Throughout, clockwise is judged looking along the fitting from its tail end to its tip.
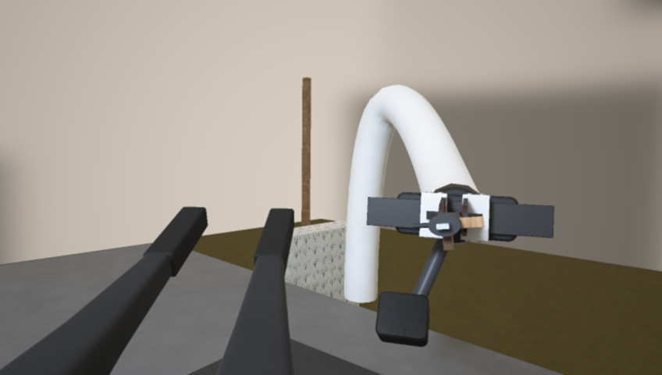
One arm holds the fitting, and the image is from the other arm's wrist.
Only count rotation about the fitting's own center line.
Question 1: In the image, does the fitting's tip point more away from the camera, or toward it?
toward
